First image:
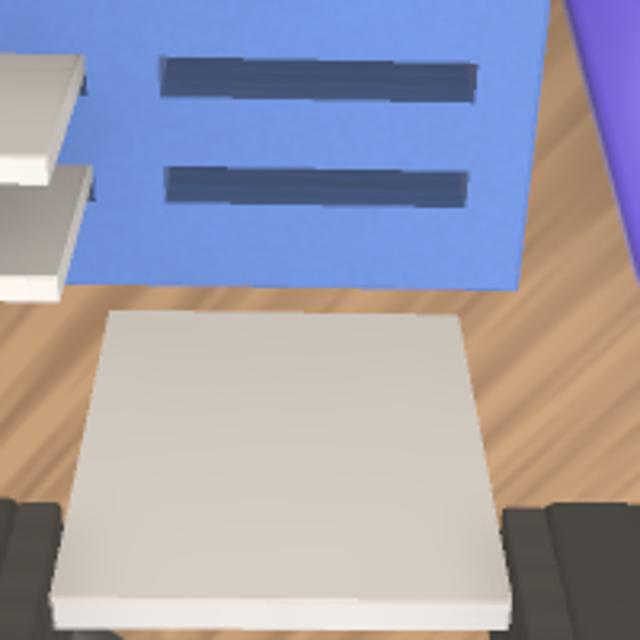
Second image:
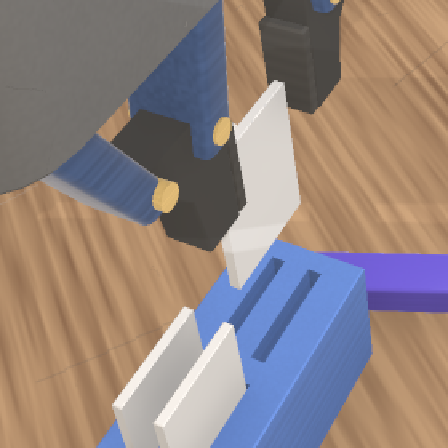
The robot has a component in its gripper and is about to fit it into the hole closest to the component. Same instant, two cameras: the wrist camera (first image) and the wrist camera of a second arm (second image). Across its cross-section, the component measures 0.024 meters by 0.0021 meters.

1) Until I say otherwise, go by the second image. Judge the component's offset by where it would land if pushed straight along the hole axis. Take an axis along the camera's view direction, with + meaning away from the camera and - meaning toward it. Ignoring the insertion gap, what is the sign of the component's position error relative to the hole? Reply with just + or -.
-
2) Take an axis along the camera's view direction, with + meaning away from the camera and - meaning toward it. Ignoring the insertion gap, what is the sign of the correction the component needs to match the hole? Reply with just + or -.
+
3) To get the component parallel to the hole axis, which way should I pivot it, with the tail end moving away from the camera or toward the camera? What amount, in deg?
0°
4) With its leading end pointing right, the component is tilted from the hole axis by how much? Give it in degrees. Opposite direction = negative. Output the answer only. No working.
0
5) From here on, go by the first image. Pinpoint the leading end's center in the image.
[284, 324]
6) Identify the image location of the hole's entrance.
[316, 187]
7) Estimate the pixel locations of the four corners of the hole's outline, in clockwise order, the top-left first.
[163, 166], [468, 171], [465, 208], [164, 202]
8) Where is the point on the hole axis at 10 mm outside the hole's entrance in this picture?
[317, 239]
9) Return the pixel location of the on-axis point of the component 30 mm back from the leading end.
[282, 593]
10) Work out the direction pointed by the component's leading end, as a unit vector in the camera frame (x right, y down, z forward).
[-0.03, -0.61, 0.79]
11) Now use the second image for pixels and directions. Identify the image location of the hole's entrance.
[286, 314]
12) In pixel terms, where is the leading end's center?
[266, 243]
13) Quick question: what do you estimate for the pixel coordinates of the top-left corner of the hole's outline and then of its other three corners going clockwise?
[308, 269], [321, 273], [264, 362], [250, 357]
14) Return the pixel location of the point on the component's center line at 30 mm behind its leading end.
[247, 129]
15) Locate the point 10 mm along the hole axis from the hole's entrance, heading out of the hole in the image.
[281, 283]
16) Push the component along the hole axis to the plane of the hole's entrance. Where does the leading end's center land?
[280, 323]
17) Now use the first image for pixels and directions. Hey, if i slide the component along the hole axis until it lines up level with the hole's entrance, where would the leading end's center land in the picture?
[285, 184]
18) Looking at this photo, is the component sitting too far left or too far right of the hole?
It's sitting too far left.
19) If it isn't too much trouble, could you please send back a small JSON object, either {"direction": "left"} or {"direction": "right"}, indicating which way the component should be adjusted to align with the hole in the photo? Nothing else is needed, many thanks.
{"direction": "right"}
